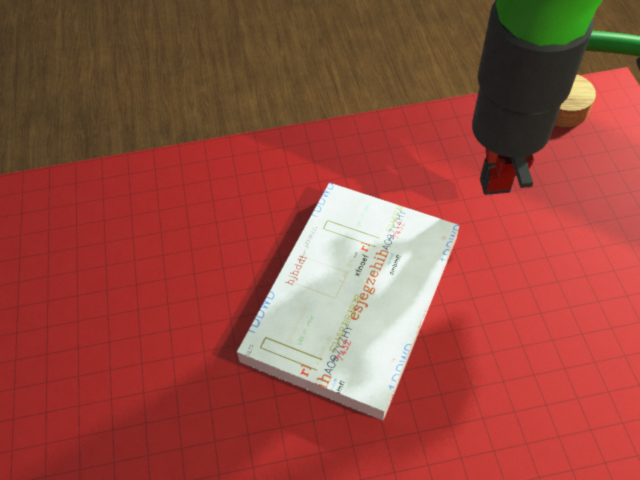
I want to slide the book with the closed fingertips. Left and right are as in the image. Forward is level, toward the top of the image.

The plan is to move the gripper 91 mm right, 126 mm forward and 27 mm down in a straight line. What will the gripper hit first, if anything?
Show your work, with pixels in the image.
Path of the gripper's tip: (494, 185) to (564, 101)
Height above the table: 41 mm to 14 mm
After 124 mm, a finger hits the cylinder at (560, 108).
Answer: The cylinder
